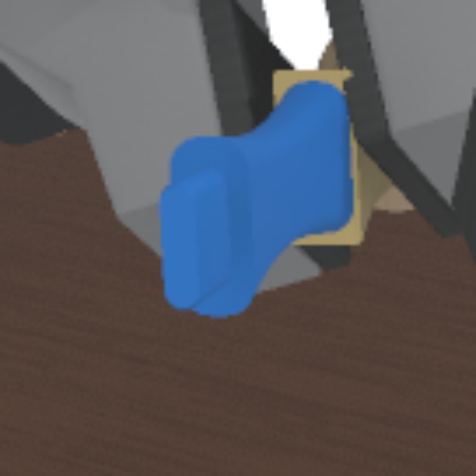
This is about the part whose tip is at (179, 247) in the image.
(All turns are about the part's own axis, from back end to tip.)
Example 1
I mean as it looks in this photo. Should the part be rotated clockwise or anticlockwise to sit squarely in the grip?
anticlockwise
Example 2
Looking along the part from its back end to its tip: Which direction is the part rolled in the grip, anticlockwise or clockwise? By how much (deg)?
anticlockwise, 16°
